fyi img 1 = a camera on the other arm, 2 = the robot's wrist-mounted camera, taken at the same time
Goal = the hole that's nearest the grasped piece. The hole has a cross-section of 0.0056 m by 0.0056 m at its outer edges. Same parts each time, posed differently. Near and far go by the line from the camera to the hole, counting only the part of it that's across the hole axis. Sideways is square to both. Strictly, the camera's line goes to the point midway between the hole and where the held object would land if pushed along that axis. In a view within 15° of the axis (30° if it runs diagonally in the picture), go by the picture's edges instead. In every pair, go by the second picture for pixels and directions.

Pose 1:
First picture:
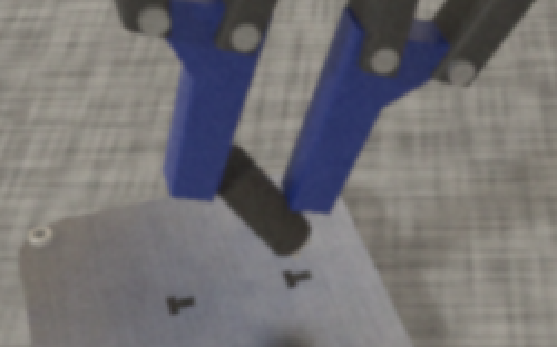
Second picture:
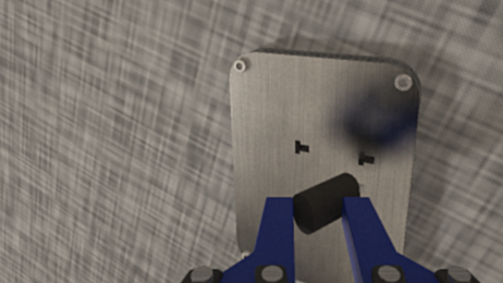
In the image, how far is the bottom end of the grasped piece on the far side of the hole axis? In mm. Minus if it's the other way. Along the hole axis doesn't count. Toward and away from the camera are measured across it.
+4.0
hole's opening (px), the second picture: (366, 159)
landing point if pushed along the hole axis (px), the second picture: (366, 170)

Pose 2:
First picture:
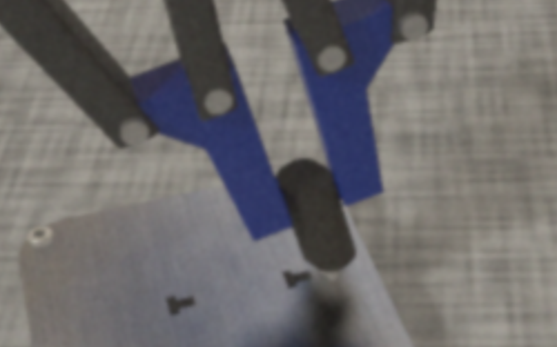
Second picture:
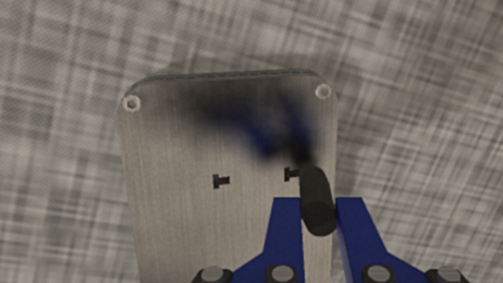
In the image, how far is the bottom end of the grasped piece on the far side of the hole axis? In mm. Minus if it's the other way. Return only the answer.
+3.6
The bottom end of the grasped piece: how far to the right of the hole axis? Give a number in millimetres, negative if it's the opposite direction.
+6.6
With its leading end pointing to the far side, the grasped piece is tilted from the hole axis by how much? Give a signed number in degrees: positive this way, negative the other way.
+5
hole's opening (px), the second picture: (292, 173)
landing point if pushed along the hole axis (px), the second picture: (312, 174)
